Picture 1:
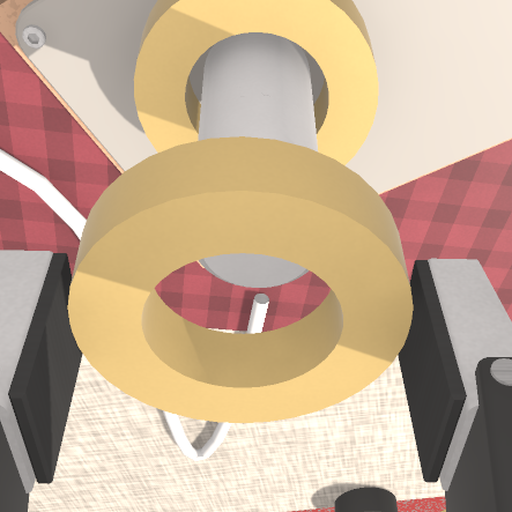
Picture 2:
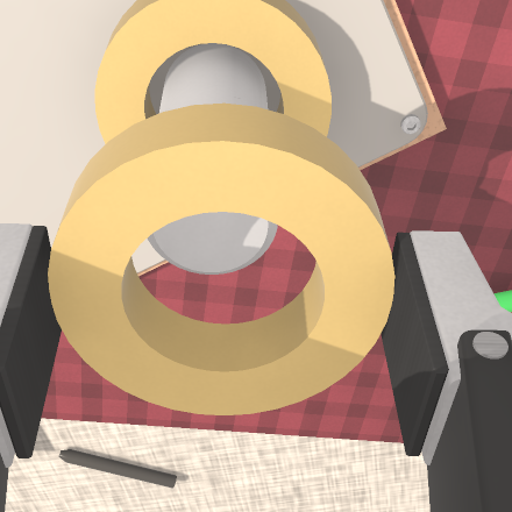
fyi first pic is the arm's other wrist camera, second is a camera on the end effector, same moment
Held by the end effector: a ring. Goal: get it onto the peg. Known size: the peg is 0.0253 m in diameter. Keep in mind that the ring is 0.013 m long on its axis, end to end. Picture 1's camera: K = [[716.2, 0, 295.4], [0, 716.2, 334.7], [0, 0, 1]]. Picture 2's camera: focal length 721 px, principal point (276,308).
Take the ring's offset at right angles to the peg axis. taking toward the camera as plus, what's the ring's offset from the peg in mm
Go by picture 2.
-0.7 mm
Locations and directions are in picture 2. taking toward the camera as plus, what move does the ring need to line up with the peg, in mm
+0.7 mm
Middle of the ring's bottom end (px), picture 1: (243,272)
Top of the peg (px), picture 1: (258,247)
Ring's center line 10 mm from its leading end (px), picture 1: (243,314)
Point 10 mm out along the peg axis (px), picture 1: (259,285)
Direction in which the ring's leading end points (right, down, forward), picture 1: [-0.05, -0.75, 0.65]
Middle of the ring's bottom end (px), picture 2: (225,253)
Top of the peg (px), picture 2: (210,225)
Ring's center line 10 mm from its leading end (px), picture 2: (224,287)
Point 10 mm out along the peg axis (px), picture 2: (208,257)
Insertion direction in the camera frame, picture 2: [-0.05, -0.63, 0.77]
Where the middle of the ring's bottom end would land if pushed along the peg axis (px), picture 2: (225,229)
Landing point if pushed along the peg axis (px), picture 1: (243,243)
